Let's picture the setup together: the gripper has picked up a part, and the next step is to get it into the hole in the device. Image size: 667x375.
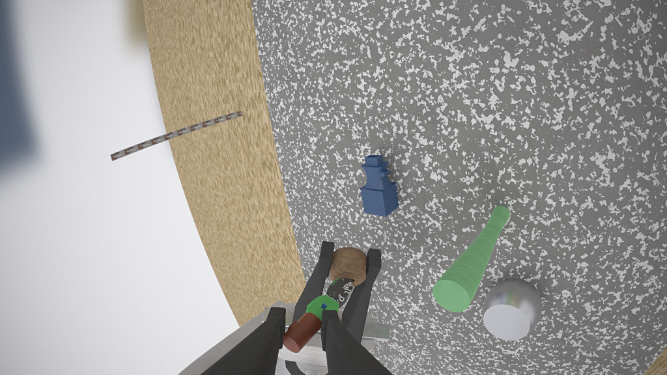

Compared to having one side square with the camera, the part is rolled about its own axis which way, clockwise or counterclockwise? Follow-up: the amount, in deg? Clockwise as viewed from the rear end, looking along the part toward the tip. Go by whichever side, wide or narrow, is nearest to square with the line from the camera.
Hard to tell from this view: probably between 1 degree clockwise and 39 degrees counterclockwise. I'd look again from closer, or from another side.

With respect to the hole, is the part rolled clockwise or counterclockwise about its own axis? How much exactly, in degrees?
Can't tell exactly from this view: probably between 13 degrees clockwise and 27 degrees counterclockwise. A closer look or another angle would help.

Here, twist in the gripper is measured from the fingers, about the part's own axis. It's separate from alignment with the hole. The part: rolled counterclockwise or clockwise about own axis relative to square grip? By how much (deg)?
Can't tell exactly from this view: somewhere between 29 degrees clockwise and 11 degrees counterclockwise. I'd look again from closer, or from another side.

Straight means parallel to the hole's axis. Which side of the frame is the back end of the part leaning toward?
Left

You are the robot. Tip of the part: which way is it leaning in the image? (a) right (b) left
a

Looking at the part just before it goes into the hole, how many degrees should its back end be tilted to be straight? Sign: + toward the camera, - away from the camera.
-20°

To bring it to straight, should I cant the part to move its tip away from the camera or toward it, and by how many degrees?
Tip toward the camera, 20°

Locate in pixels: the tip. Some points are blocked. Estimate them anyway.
[349, 281]

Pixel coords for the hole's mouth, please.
[348, 280]

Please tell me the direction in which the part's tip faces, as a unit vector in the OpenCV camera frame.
[0.51, -0.29, 0.81]

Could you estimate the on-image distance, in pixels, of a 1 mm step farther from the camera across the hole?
0.9

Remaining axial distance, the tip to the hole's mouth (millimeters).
2 mm

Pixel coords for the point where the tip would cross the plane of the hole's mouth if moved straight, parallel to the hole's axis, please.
[349, 278]
